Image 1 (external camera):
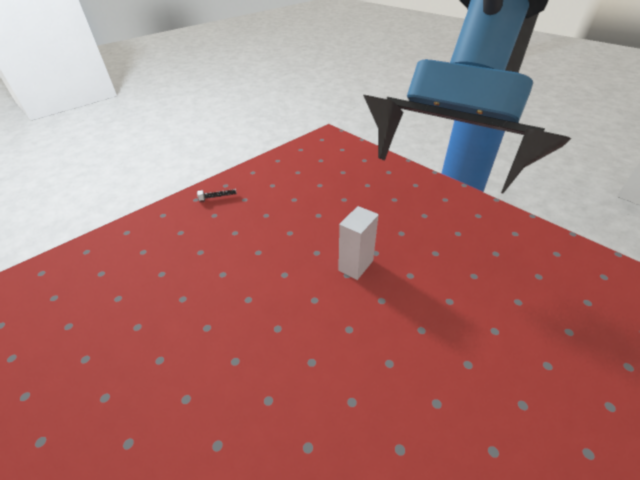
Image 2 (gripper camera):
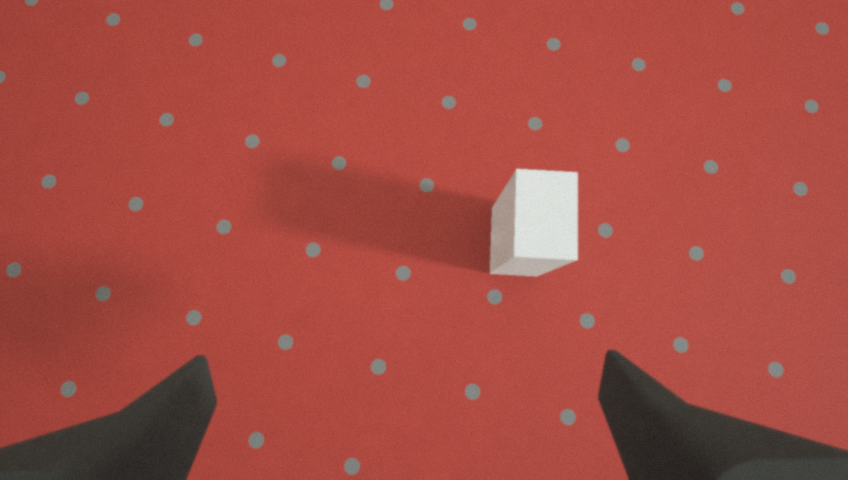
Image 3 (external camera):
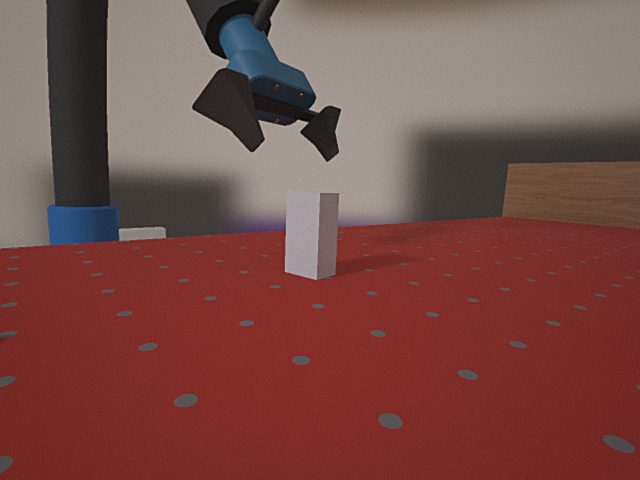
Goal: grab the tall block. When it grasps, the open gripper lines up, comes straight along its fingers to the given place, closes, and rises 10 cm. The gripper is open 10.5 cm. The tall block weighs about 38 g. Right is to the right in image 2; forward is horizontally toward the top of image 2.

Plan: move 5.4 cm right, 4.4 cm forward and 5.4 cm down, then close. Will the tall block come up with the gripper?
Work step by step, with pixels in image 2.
Open fingertips: (415, 248) and (683, 245)
Their height above the table: 4.0 cm
Way in: clear.
The fingers overlap it by 2.1 cm from their tips.
Width at the pads: 2.3 cm
Once gripped, the pads press on it head-on.
Weight: about 38 g
Center of mass: (527, 229)
The pads can hold that.
Answer: Yes.

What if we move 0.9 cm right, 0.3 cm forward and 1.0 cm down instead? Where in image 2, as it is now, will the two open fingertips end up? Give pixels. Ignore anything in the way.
(259, 363) and (619, 358)

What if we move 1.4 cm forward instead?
(215, 326) and (598, 321)

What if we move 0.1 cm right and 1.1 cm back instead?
(211, 422) and (606, 417)

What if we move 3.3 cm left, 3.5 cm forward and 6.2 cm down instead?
(198, 271) and (459, 268)
